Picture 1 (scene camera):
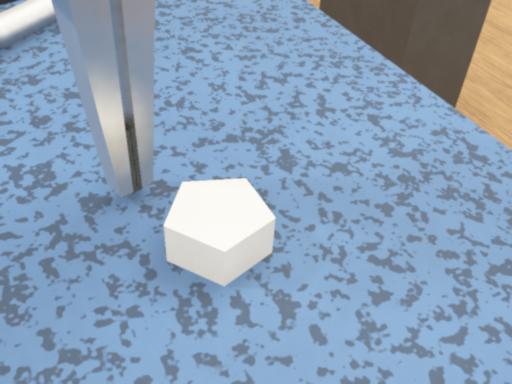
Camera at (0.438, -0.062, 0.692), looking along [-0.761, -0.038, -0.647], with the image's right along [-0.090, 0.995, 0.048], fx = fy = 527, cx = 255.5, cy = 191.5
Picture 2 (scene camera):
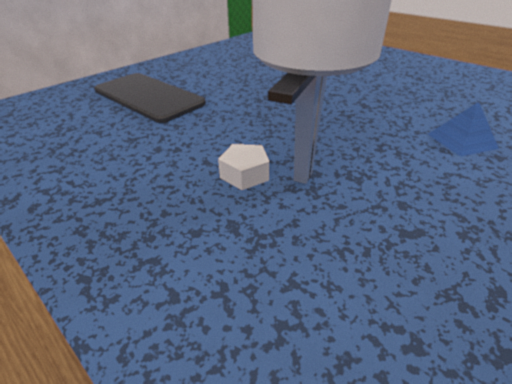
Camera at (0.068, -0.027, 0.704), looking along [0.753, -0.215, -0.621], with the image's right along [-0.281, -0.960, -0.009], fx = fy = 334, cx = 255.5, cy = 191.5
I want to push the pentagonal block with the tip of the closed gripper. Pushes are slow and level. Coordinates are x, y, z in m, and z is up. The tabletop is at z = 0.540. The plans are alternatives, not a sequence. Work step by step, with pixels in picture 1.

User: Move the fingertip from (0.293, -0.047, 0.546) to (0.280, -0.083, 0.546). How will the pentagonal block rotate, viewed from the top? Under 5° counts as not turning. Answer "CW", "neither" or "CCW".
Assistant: Center of mass: (218, 227)
Path: (308, 242) to (221, 210)
Looking along the push, its line passes 0.012 m right of the center of mass.
Pushing on the right turns it counterclockwise.
Answer: CCW

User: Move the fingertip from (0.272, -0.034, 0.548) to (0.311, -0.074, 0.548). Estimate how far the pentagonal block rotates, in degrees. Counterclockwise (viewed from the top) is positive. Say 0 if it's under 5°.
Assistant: Center of mass: (218, 227)
Path: (340, 206) to (234, 266)
Looking along the push, its line passes 0.018 m left of the center of mass.
Pushing on the left turns it clockwise.
Answer: -52
